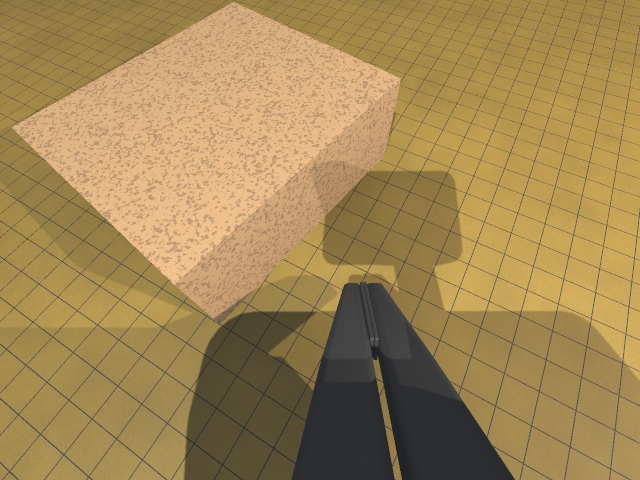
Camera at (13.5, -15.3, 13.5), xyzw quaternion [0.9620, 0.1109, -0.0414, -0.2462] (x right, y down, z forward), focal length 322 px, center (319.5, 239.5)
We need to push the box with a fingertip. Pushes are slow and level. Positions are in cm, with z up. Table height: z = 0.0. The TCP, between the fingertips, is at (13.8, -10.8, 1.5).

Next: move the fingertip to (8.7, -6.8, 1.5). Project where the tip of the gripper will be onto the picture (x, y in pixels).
(268, 187)

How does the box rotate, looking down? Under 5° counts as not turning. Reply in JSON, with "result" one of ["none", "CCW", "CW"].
{"result": "none"}

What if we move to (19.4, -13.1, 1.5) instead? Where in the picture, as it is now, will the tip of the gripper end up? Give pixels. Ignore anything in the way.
(516, 391)
